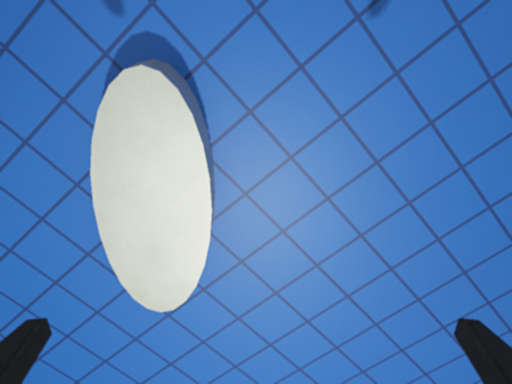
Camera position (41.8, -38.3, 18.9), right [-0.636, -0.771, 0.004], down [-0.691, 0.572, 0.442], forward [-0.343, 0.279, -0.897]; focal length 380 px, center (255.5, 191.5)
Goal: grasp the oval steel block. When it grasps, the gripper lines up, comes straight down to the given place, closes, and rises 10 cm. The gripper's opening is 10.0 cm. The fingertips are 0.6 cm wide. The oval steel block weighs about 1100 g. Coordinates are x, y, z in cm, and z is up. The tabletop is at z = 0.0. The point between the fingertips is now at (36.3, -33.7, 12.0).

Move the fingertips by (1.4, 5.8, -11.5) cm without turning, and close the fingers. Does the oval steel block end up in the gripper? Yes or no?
Yes
